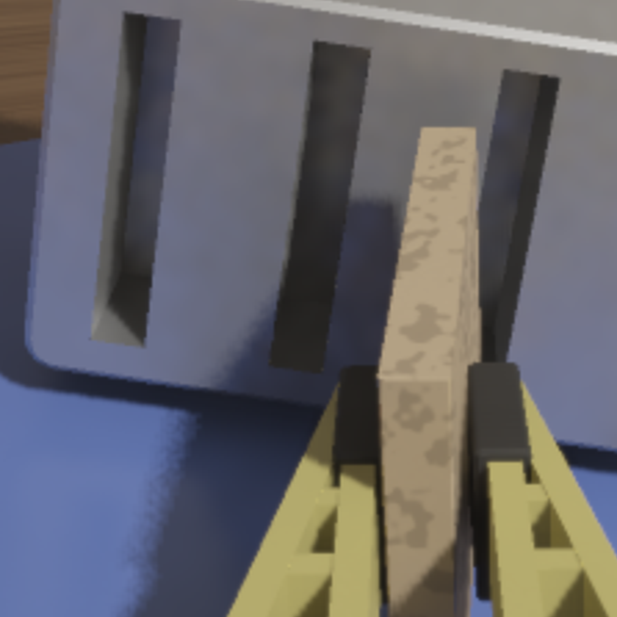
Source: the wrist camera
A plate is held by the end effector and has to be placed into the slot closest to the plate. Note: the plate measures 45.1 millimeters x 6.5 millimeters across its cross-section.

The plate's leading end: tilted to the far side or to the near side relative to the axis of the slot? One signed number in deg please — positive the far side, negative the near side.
-5
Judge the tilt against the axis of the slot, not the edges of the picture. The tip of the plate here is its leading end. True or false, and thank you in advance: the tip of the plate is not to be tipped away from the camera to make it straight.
False
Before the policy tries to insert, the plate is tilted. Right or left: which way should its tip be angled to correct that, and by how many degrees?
Left, 4 degrees
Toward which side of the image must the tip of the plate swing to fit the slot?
Left
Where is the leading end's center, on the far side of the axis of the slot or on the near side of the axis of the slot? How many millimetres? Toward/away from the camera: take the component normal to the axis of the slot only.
far side, 2.6 mm
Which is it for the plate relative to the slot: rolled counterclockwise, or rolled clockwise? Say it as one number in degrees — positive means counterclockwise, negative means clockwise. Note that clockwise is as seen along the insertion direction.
10
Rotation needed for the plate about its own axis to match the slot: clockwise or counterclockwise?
clockwise
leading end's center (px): x=453, y=291
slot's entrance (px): x=501, y=240
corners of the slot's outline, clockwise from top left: x=503, y=68, x=560, y=77, x=499, y=400, x=445, y=392
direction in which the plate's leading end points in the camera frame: [0.09, -0.40, 0.91]
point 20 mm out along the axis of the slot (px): x=507, y=304
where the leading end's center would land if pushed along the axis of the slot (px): x=452, y=261
